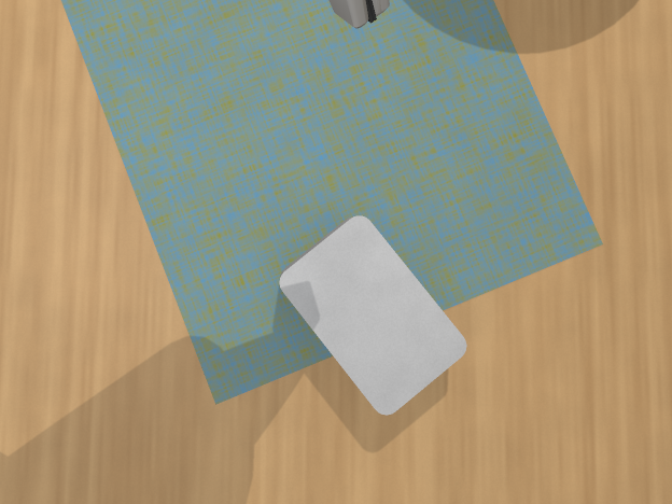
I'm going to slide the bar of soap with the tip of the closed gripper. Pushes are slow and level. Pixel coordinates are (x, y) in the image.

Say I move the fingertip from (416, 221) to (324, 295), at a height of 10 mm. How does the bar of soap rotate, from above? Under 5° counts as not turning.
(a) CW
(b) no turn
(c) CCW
c
